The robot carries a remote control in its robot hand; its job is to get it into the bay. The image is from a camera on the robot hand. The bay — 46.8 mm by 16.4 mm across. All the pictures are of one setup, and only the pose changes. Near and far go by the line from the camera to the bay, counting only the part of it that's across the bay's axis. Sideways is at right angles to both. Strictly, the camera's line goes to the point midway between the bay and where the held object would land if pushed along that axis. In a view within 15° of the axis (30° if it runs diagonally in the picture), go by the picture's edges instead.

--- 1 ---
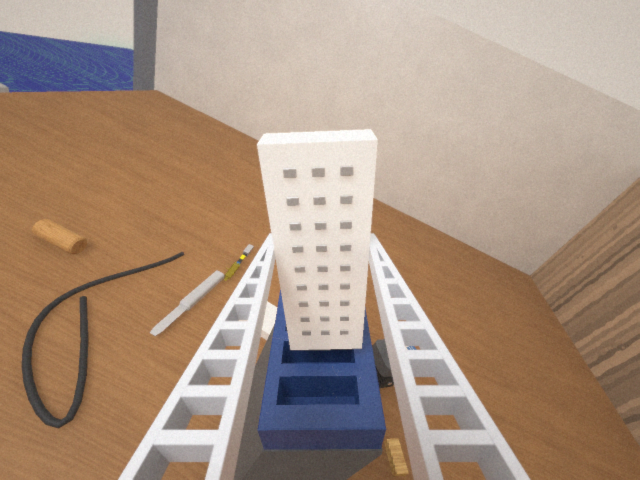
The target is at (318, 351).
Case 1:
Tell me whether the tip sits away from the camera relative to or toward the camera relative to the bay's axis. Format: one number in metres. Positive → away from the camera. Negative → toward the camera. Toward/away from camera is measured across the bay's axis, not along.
-0.0002

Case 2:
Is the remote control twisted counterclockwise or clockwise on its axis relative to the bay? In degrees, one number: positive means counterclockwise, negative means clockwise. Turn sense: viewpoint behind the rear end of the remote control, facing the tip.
0

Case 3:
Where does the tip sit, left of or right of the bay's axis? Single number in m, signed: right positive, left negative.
0.0051

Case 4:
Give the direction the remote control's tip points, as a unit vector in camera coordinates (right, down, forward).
[0.04, 0.83, 0.56]

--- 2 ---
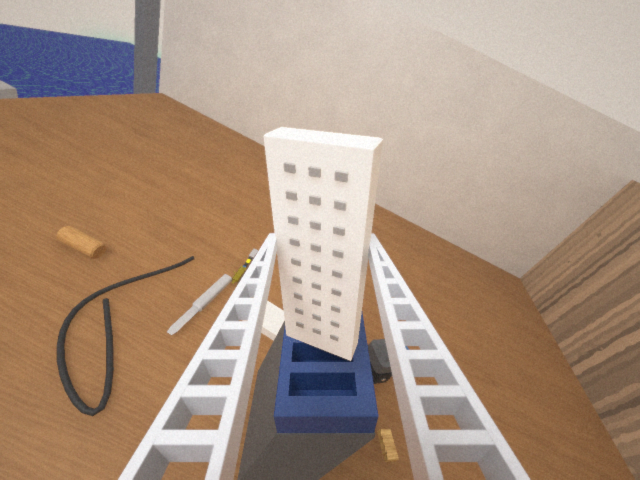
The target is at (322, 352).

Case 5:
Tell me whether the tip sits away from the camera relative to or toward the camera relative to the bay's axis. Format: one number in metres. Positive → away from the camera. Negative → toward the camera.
-0.0179

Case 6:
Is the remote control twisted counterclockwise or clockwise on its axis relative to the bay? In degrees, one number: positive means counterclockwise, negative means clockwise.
-24

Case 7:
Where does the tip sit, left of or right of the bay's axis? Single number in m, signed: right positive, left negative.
-0.0006

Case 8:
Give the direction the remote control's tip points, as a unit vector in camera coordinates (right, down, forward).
[0.00, 0.82, 0.57]

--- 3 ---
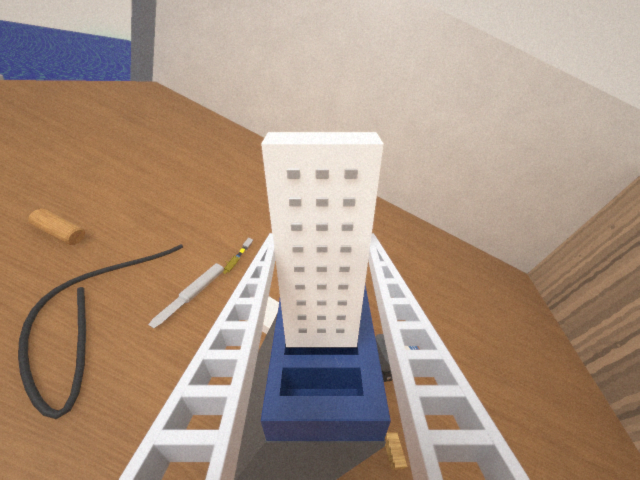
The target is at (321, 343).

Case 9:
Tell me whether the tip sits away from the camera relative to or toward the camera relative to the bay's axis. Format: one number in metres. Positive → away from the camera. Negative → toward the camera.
0.0000

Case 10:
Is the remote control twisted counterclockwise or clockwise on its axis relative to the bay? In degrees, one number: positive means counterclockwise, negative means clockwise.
0

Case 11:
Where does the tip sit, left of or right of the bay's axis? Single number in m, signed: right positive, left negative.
0.0000

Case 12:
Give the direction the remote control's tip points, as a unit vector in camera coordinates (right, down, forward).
[0.00, 0.81, 0.59]

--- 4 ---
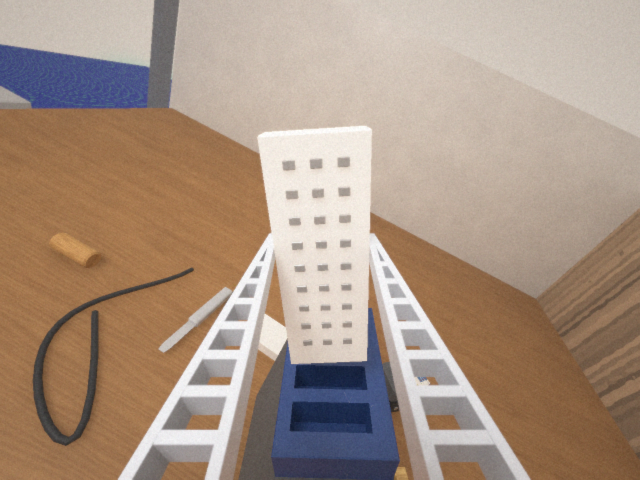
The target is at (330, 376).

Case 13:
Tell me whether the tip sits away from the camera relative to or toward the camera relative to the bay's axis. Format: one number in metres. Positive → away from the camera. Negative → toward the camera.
-0.0034

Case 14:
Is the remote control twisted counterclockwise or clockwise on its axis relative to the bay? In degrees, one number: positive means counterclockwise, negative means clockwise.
1

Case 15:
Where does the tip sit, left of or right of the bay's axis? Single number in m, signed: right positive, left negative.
-0.0016

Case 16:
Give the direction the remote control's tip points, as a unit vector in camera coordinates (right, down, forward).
[0.06, 0.90, 0.44]

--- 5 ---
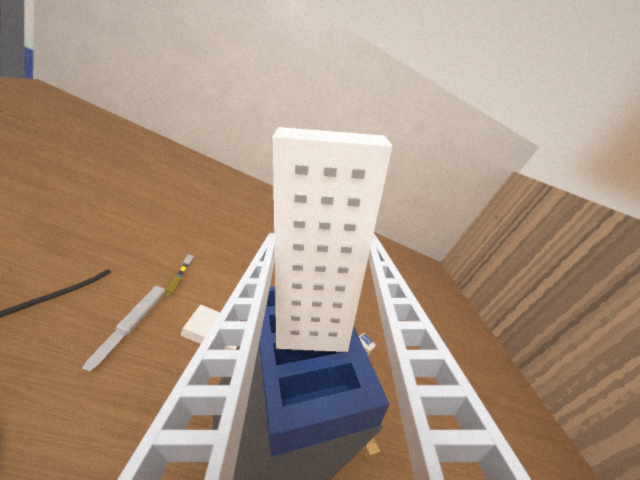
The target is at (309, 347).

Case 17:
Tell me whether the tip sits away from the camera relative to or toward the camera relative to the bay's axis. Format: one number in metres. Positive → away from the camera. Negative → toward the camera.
-0.0039

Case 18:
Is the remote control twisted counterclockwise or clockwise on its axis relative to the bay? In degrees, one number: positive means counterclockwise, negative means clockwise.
-15

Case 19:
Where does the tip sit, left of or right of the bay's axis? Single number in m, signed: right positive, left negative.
0.0012

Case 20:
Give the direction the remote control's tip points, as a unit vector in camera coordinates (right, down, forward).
[-0.08, 0.83, 0.55]

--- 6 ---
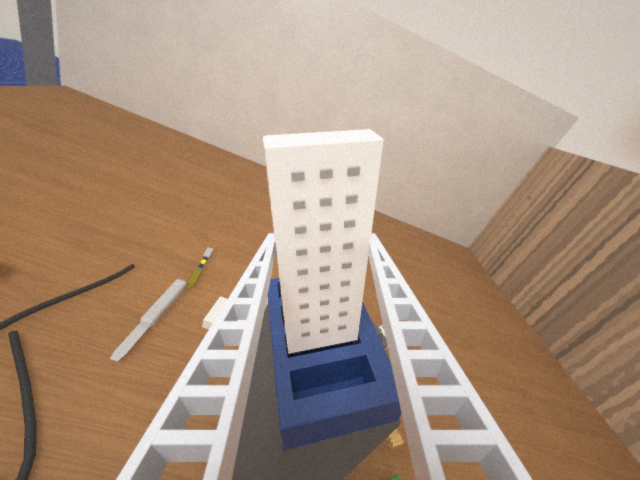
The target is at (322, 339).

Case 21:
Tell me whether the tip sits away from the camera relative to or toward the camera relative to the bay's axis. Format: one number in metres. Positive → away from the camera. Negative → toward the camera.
0.0003

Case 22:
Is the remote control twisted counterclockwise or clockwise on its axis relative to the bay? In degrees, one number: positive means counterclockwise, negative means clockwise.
0

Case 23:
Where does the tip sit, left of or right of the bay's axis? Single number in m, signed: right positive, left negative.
-0.0007

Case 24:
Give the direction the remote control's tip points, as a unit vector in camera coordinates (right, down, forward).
[0.00, 0.81, 0.59]

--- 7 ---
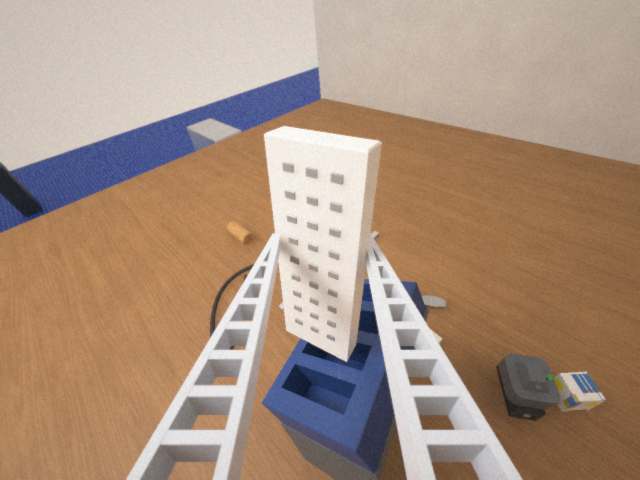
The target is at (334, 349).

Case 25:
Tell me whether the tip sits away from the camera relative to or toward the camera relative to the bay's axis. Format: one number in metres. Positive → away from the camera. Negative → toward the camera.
0.0056

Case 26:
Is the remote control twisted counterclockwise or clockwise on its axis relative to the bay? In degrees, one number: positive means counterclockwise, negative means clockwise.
0

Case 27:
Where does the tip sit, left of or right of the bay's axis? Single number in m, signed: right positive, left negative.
-0.0036

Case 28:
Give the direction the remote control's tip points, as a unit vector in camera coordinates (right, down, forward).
[0.00, 0.81, 0.59]

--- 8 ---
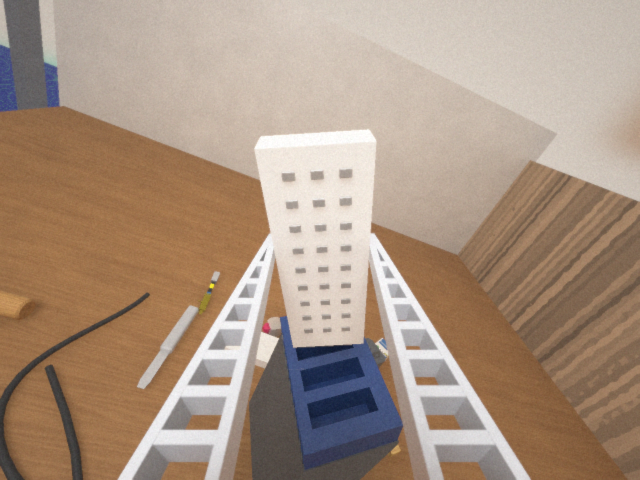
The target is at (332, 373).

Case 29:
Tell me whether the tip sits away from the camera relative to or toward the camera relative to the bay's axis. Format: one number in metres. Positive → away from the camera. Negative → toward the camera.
-0.0045

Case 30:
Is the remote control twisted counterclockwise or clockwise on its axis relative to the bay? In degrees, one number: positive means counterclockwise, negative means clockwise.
-13

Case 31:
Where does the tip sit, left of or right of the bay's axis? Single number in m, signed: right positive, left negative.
-0.0042

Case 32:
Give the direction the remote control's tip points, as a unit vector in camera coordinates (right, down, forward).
[0.06, 0.80, 0.59]
